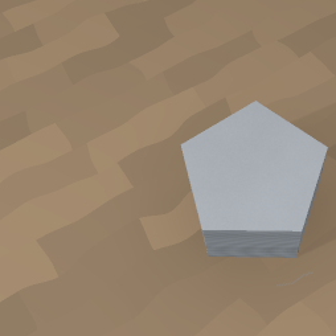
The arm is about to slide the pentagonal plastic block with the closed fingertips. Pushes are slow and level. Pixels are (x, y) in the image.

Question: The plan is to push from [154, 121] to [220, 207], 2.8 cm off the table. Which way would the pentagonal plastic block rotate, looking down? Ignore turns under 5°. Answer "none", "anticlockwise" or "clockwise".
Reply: anticlockwise
